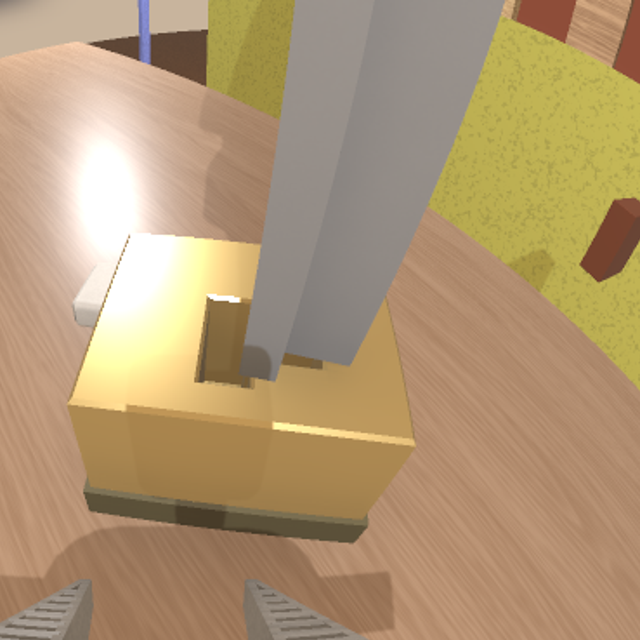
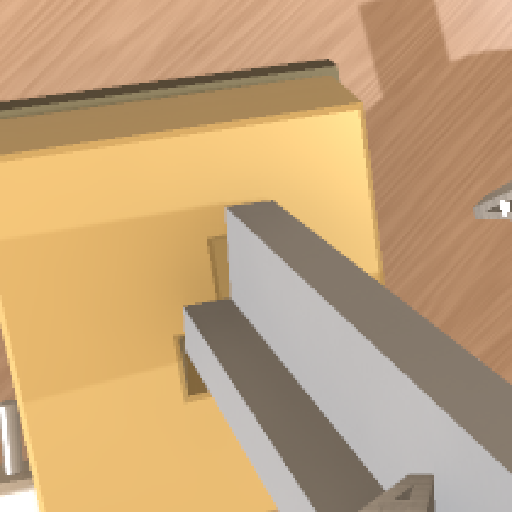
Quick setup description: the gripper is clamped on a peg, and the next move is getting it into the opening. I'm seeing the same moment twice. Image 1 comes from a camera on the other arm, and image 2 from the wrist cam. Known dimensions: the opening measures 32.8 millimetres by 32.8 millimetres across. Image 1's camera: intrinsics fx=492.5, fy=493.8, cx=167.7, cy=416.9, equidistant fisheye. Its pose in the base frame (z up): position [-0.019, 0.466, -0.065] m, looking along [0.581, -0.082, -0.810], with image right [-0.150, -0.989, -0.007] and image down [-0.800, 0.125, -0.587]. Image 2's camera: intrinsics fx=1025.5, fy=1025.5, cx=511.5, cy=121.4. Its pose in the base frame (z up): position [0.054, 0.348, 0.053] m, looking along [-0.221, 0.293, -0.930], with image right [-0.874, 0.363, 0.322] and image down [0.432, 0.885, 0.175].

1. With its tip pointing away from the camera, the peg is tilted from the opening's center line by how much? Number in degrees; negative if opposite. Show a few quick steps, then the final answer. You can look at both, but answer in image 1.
If it were straight, the peg would be seen about 47° from end-on
It's seen about 38° from end-on
Its tail end leans 47 - 38 = 9° towards the camera, so its tip points away from the camera
Answer: +9

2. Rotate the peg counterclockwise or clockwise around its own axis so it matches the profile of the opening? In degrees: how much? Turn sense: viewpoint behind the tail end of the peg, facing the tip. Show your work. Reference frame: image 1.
Across its tip, its midline runs from (246, 329) to (350, 351)
Matched to the opening, that would run from (246, 333) to (350, 347)
So it's rolled about 5° clockwise
Answer: 5° counterclockwise

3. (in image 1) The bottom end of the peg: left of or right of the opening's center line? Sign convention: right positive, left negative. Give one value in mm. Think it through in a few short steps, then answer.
Tip at (299, 340), opening at (264, 341)
Gap along the axis ≈ 2.4 mm
Pushed straight in, it lands at (297, 346)
Its miss has a component of 33.7 px right
Scale that way ≈ 3.63 px/mm
Offset = 33.7 / 3.63 = 9.3 mm
Answer: +9.3

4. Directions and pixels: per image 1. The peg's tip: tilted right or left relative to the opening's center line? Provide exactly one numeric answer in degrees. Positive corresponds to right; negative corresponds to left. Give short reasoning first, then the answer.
Tip at (299, 340)
50 mm back along its center line: (345, 193)
If it were straight, that would be at (339, 172)
The difference has a component of 8.0 px right
At about 4.97 px/mm, that's 8.0 / 4.97 = 1.6 mm
Its tail end leans asin(1.6 / 50) = 2° that way, so its tip points left
Answer: -2
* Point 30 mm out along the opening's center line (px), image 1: (280, 251)
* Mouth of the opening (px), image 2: (256, 309)
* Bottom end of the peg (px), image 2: (253, 271)
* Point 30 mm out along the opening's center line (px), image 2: (271, 365)
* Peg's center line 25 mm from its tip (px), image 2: (287, 307)
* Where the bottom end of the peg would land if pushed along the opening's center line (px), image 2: (252, 267)
